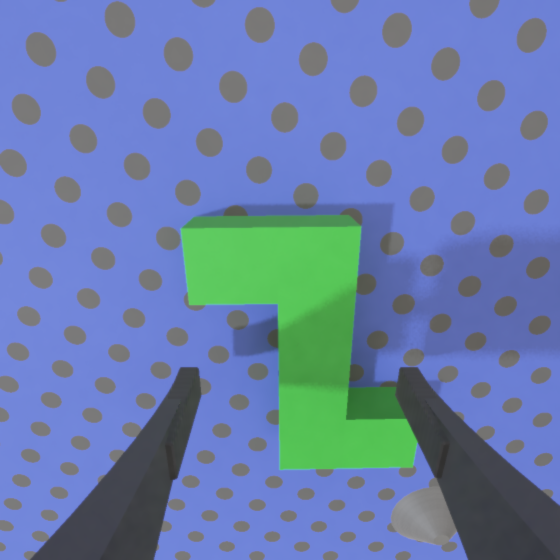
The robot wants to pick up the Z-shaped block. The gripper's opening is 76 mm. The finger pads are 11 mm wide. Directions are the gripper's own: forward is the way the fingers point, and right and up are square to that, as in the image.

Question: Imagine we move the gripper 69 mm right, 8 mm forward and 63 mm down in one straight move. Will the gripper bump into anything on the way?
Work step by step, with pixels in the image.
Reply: Path of the gripper's tip: (299, 381) to (437, 477)
Height above the table: 22 mm to 13 mm
After 42 mm, a finger hits the Z-shaped block at (279, 422).
Answer: Yes.

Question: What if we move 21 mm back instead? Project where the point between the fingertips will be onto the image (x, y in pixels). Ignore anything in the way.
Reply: (303, 421)
